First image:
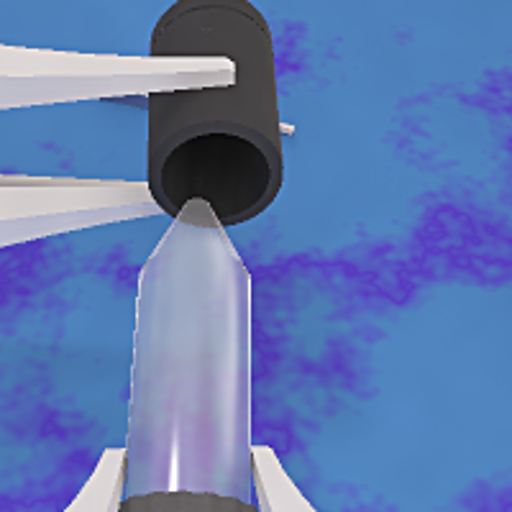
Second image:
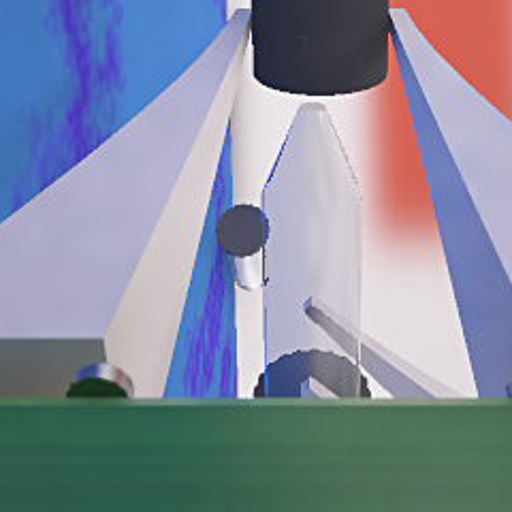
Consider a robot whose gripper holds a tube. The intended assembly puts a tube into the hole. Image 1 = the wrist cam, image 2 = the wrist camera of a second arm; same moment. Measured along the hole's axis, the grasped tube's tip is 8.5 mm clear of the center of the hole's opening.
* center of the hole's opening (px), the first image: (215, 178)
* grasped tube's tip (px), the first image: (197, 208)
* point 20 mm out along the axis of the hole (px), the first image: (217, 234)
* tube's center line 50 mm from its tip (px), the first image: (191, 363)
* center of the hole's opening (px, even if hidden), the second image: (320, 71)
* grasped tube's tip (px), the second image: (312, 106)
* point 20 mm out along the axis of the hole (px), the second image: (320, 137)
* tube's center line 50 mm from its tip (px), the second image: (312, 269)
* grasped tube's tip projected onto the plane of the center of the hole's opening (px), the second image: (312, 77)
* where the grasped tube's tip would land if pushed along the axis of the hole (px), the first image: (196, 184)

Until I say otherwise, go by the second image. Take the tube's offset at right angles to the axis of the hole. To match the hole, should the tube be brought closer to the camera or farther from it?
Farther

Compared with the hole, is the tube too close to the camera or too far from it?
Too close

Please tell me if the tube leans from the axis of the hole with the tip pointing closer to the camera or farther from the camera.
farther

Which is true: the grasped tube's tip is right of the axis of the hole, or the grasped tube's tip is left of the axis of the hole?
left

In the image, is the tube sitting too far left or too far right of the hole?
Left
